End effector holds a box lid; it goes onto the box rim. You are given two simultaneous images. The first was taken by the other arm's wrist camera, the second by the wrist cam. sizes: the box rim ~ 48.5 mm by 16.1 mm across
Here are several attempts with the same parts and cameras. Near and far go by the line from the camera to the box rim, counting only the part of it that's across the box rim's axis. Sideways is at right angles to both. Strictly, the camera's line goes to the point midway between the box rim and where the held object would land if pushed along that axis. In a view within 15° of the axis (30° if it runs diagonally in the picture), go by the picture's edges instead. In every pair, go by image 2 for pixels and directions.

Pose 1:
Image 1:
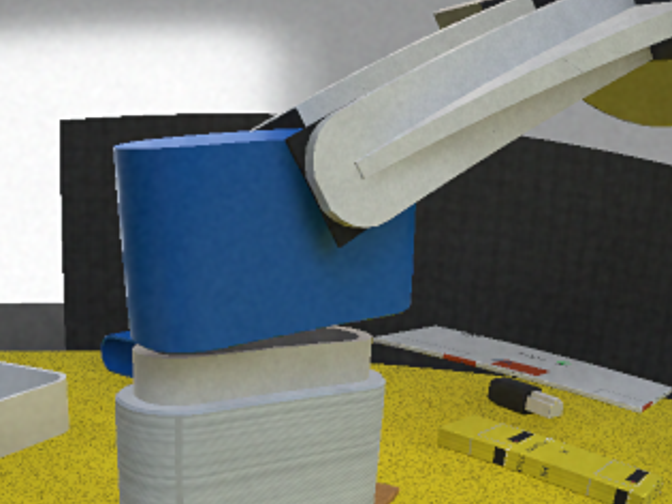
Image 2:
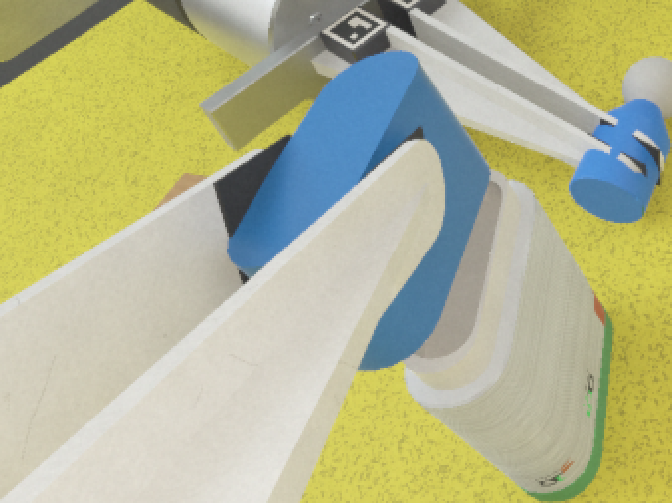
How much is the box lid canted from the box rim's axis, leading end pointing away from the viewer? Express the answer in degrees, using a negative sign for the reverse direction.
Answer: -8

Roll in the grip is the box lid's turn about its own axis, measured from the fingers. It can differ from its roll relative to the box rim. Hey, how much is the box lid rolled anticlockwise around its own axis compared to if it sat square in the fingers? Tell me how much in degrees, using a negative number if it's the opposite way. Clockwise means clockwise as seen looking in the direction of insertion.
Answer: -4

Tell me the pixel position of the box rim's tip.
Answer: (457, 261)

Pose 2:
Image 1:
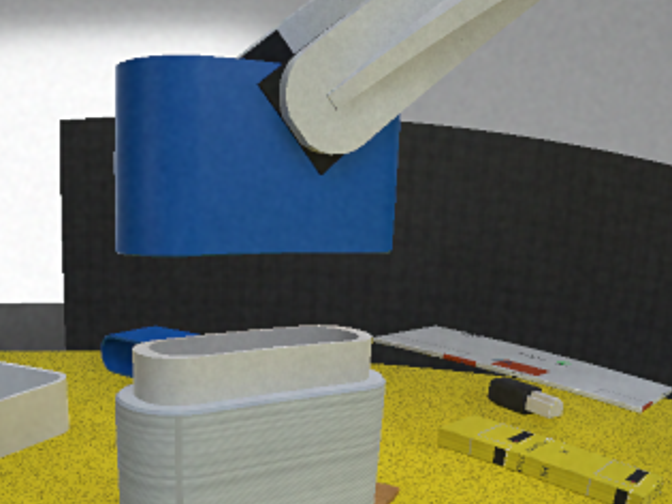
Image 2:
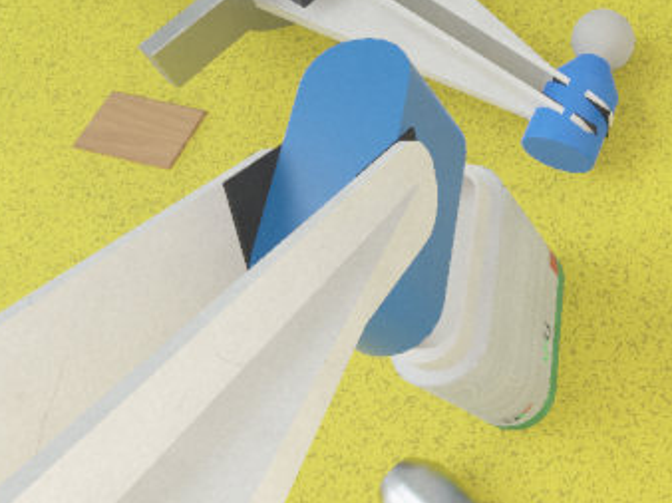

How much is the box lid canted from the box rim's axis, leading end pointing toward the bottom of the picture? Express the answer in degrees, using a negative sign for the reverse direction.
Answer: 0

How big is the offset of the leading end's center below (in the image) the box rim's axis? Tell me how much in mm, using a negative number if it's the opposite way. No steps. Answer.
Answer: 0.0

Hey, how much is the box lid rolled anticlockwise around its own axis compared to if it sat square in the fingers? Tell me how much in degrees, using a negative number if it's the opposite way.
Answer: 0

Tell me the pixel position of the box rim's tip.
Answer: (437, 255)

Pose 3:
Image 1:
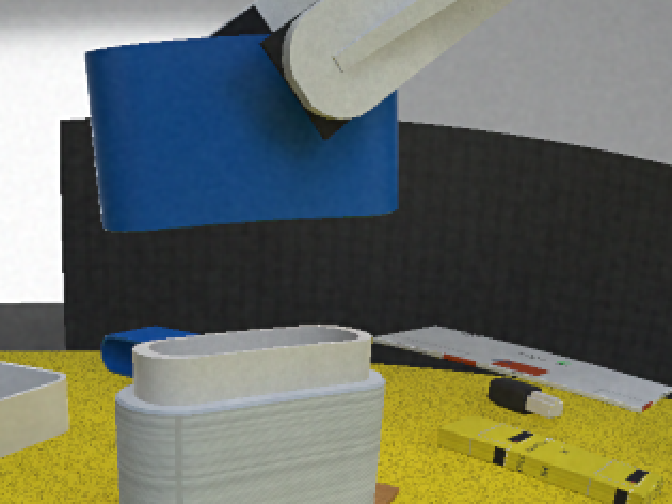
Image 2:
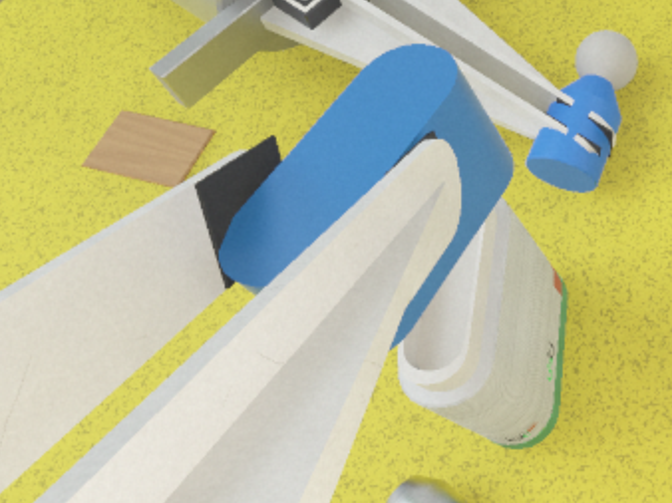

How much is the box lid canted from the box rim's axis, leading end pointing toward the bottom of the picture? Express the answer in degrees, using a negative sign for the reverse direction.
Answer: 7

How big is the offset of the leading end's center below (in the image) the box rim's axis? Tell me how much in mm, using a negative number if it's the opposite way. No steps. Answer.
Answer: -0.2

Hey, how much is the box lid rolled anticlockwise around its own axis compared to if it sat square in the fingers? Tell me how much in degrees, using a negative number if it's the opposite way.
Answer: -25

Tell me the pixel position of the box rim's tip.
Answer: (444, 277)

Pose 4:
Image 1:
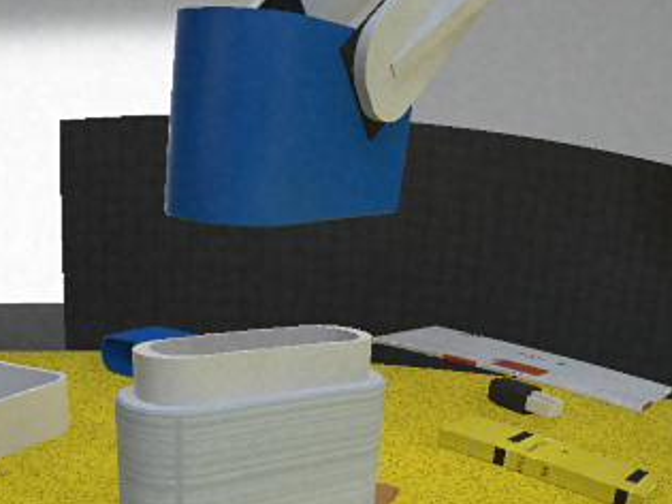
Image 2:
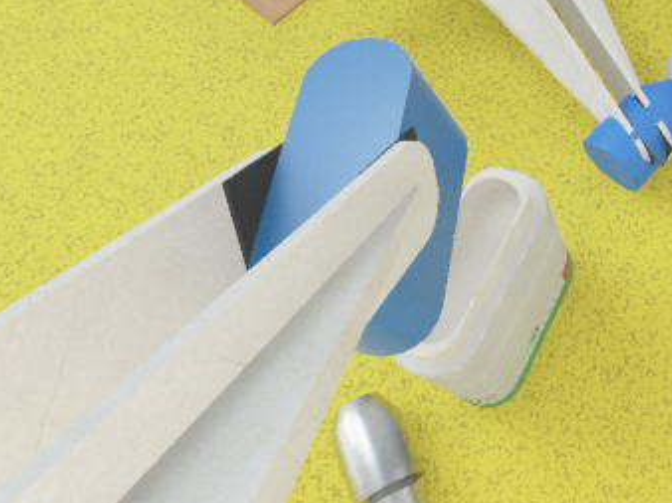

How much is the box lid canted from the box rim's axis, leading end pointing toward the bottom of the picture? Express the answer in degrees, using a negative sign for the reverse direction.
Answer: 3

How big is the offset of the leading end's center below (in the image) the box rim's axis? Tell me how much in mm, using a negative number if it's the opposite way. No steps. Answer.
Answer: 1.0

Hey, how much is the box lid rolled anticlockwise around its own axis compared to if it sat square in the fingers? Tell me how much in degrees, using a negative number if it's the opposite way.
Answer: -1

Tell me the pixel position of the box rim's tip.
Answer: (462, 256)

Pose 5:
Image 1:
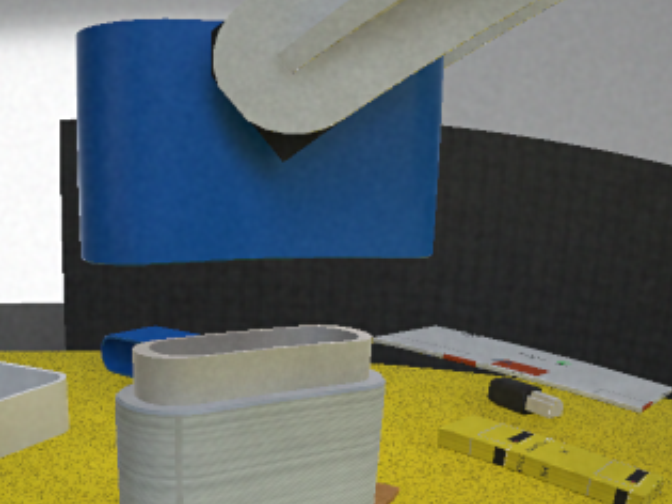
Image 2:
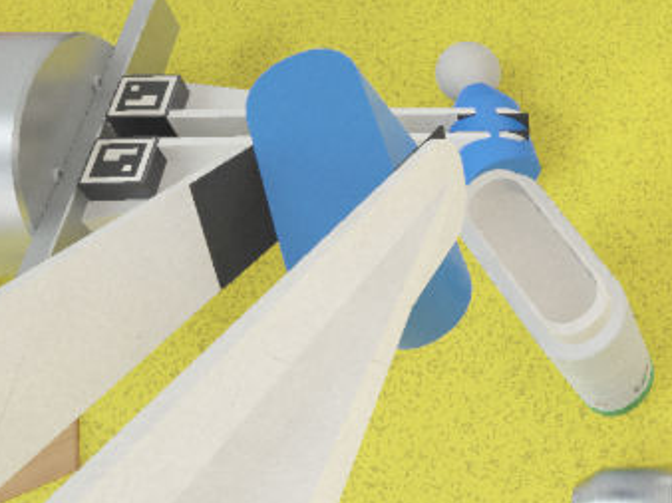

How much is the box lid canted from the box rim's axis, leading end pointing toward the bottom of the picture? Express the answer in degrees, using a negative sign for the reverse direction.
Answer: 0

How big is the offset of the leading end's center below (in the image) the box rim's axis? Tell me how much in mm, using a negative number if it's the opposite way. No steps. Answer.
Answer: 3.9

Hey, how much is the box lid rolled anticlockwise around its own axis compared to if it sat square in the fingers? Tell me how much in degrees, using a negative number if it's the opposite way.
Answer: 28

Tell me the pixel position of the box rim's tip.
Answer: (530, 247)

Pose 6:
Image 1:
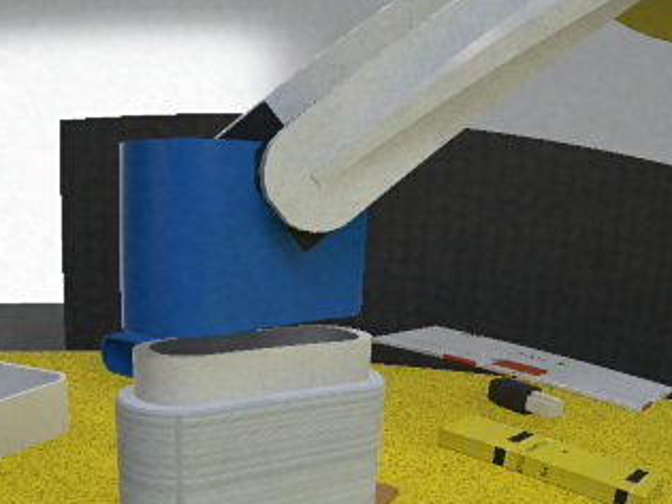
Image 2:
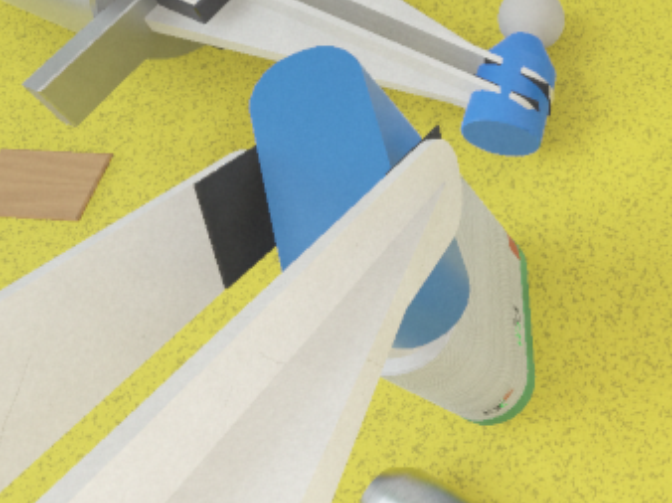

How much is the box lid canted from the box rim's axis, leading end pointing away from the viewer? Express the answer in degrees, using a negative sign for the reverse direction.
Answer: 0

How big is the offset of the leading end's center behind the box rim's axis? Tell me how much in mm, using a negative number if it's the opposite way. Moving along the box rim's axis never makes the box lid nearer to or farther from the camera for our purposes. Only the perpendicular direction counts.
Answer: -2.9

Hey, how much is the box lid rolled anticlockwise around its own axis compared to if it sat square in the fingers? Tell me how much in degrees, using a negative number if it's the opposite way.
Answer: 24

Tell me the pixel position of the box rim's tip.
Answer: (387, 236)
